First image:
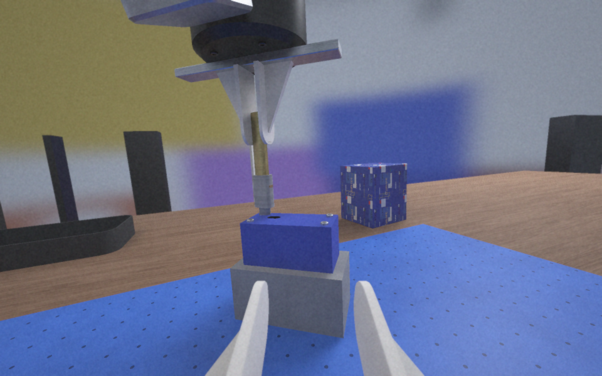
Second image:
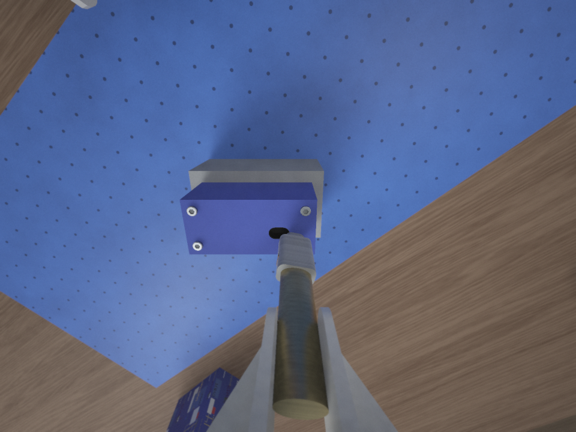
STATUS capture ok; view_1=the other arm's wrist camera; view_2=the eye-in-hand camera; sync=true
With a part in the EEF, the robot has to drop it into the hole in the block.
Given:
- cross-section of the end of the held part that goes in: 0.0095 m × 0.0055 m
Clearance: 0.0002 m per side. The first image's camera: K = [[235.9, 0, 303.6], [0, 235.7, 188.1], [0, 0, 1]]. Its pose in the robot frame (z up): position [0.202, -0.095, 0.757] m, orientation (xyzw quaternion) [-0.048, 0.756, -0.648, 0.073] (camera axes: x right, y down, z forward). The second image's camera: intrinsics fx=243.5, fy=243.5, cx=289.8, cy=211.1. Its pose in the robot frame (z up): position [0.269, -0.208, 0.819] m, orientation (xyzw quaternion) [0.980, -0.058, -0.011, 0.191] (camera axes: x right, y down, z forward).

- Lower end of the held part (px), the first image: (265, 214)
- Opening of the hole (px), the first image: (273, 217)
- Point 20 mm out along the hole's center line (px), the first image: (272, 191)
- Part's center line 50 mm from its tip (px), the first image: (260, 149)
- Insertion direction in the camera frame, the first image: [0.05, 0.99, 0.15]
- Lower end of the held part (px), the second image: (294, 237)
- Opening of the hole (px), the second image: (279, 233)
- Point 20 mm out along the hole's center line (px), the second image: (277, 254)
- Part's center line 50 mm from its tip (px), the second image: (297, 313)
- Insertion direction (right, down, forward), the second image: [0.00, -0.38, 0.93]
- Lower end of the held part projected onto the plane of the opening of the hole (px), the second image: (294, 235)
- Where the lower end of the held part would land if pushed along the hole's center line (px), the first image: (265, 216)
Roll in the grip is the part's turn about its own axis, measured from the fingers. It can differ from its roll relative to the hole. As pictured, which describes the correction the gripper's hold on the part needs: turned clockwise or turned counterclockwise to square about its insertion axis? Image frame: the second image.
It needs to be turned counterclockwise.
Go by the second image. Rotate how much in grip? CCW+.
+12°
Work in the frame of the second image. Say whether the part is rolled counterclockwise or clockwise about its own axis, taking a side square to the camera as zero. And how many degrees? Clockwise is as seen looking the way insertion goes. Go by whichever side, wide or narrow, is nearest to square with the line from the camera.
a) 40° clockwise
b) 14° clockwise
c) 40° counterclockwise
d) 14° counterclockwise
b
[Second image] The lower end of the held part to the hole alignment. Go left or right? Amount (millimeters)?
Left, 7.9 mm
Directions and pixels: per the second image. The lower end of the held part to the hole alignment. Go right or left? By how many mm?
Left, 7.9 mm
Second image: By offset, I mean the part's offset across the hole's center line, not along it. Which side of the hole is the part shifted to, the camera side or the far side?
The far side, 1.2 mm.
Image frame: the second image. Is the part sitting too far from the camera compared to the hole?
Yes
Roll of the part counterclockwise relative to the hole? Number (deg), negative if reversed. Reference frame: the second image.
-12
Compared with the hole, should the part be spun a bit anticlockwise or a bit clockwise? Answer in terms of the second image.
anticlockwise
